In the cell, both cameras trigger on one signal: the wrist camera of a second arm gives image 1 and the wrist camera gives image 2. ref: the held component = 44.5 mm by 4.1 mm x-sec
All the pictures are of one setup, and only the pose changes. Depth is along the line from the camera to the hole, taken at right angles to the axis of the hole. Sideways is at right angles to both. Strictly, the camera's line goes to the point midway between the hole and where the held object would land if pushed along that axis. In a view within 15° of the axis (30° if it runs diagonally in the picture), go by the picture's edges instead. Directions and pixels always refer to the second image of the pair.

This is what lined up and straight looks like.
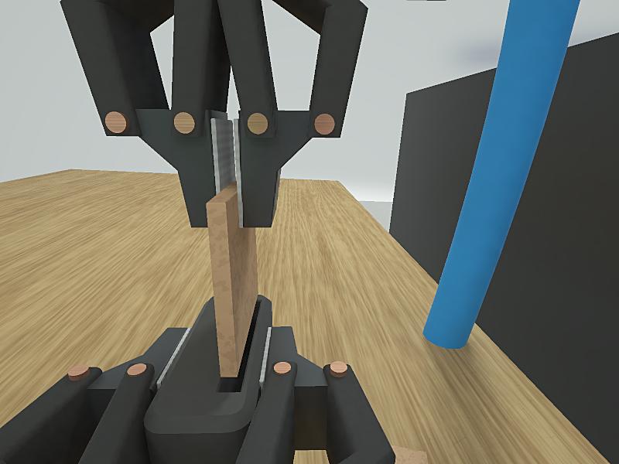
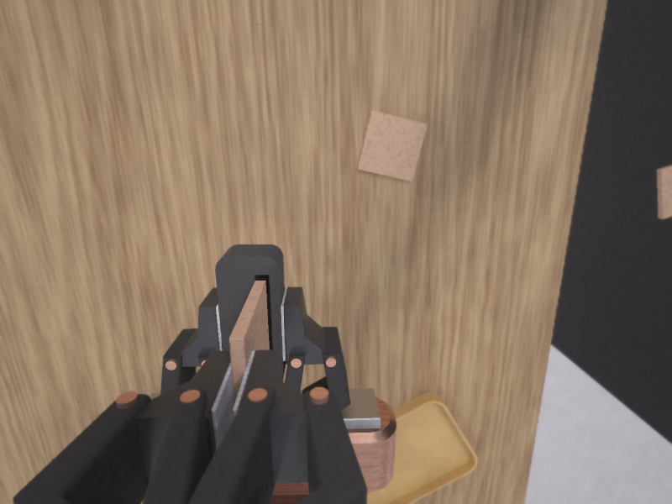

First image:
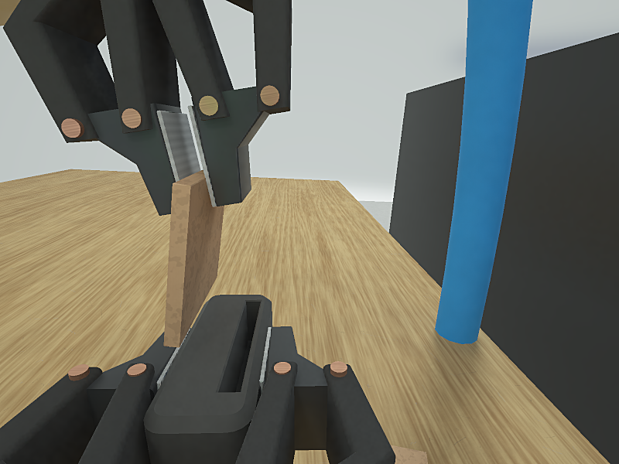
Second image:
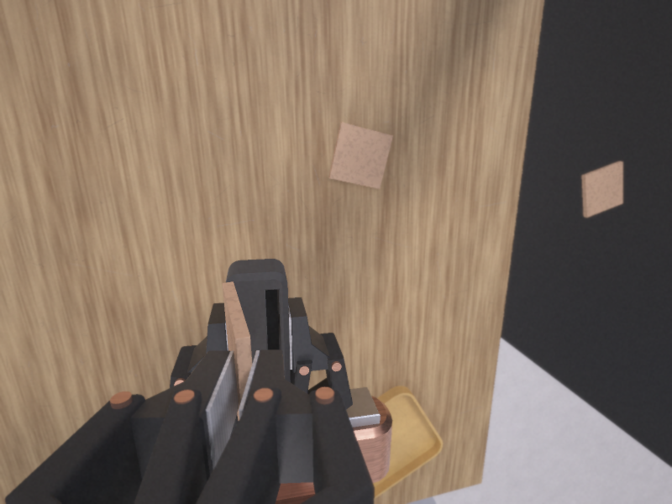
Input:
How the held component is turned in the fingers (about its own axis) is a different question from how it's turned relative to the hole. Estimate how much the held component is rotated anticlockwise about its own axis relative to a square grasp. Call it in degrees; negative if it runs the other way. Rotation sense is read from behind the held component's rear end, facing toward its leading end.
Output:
0
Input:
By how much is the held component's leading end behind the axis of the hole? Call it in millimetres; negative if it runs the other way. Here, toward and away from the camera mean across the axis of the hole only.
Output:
-7.0
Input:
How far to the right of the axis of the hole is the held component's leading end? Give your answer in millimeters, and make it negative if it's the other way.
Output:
-17.2
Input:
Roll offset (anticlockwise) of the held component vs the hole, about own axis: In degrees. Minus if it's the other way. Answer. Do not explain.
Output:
0
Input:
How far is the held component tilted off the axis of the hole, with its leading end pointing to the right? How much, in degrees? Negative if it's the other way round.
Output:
-9
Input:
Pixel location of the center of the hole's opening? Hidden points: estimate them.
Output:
[273, 338]

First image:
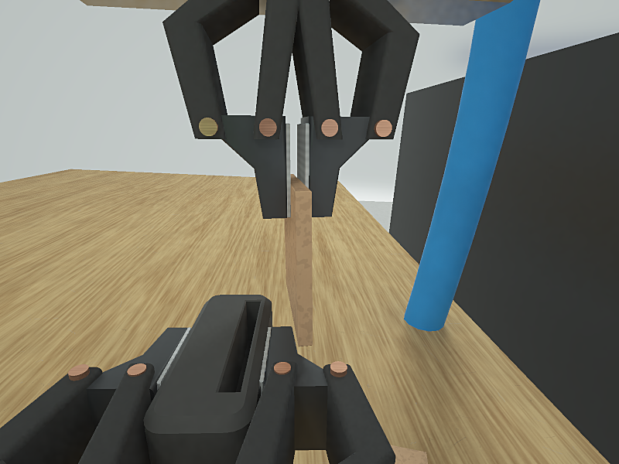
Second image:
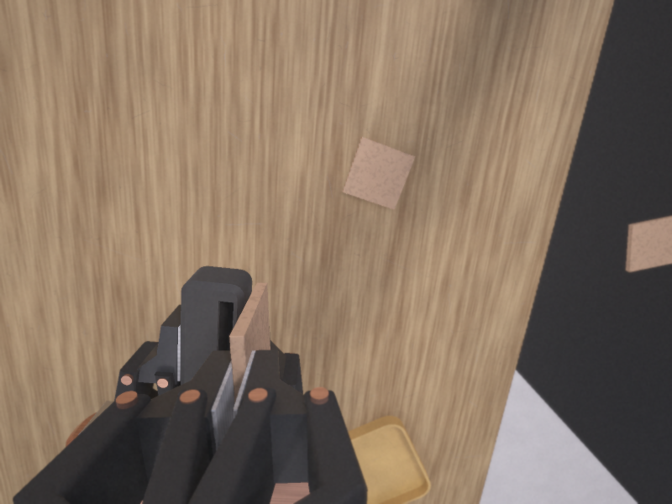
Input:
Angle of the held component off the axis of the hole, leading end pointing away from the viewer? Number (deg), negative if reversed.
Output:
2
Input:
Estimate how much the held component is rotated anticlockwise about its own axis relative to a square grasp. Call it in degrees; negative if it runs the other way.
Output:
0
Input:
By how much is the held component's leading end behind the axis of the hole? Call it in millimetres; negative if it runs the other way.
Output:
-15.7
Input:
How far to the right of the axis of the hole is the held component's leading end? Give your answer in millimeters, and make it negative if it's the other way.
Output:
13.0
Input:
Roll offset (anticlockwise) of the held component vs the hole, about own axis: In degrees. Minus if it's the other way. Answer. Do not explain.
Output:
7
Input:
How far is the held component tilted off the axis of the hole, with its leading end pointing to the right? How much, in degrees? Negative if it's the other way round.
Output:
1
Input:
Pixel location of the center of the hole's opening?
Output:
[224, 351]

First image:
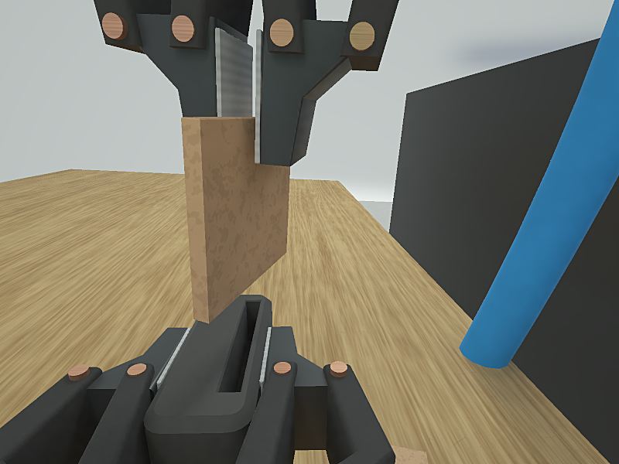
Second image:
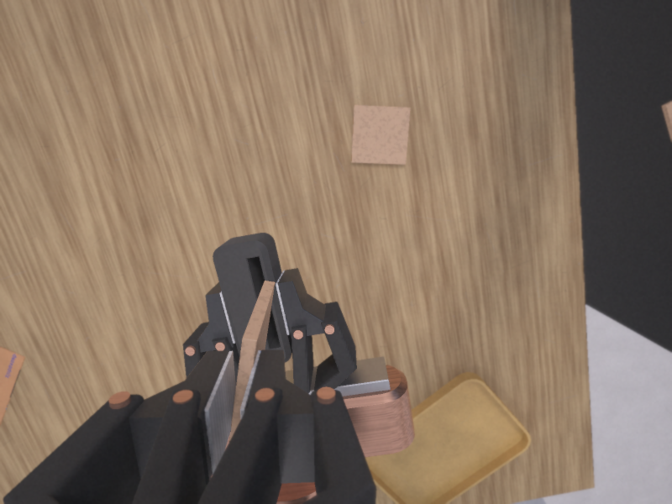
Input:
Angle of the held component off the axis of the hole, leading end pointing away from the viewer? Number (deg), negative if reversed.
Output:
-1
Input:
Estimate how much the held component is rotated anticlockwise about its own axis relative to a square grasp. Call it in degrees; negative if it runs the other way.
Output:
-10
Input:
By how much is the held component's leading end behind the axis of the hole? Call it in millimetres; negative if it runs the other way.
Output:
0.7
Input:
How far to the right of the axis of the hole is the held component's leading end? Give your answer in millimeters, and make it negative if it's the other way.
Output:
4.4
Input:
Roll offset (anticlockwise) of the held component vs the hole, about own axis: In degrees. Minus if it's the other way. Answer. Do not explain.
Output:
-21
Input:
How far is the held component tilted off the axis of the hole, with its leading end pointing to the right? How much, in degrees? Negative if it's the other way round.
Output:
-4
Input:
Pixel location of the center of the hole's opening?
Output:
[264, 304]

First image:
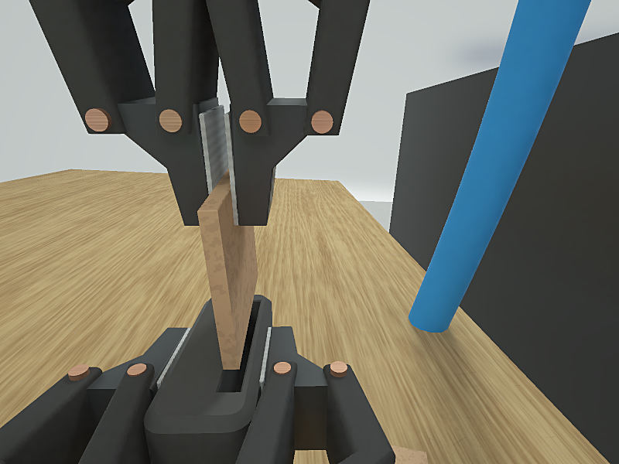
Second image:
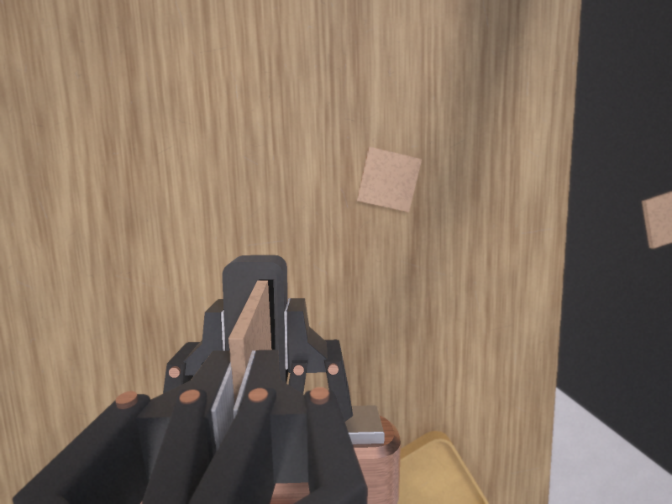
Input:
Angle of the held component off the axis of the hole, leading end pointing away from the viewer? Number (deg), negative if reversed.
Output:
-8
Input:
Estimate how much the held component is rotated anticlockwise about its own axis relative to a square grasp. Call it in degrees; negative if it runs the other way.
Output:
0
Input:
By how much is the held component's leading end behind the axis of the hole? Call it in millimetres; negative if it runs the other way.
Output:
-2.8
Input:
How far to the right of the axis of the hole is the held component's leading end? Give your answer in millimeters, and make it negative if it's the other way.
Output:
-1.2
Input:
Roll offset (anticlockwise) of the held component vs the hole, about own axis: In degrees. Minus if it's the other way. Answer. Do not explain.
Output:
0
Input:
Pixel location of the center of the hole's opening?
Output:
[268, 332]

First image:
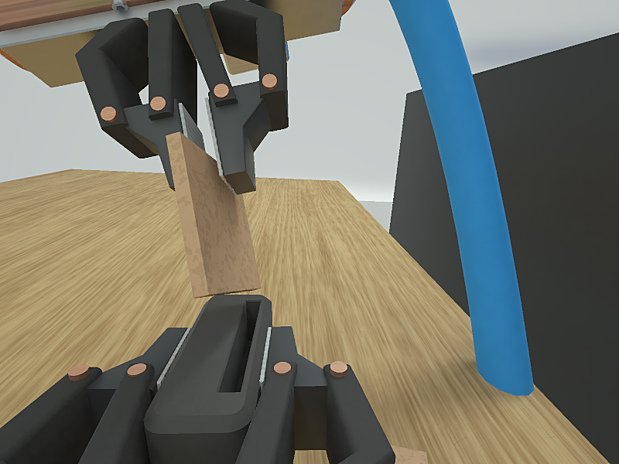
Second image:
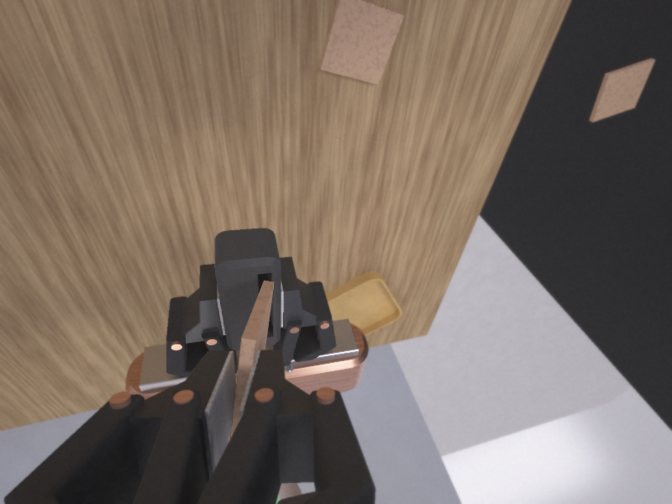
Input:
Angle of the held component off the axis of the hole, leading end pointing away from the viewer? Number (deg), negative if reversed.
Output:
27
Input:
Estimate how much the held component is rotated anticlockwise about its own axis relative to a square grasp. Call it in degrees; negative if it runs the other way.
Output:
-10
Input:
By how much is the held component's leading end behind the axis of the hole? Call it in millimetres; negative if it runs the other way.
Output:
-3.7
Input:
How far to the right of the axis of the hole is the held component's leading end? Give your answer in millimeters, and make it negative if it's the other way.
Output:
-2.6
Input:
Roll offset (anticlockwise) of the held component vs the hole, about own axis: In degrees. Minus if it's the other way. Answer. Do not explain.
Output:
-8
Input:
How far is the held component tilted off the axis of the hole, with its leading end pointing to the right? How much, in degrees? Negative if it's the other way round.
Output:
11
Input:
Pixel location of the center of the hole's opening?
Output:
[266, 309]
